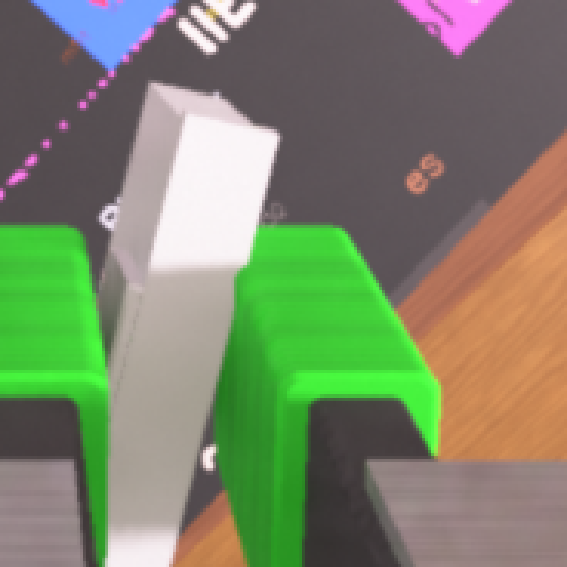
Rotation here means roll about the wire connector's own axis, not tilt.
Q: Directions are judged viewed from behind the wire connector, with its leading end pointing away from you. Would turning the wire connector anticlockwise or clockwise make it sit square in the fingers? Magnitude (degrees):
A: 13.2 deg anticlockwise
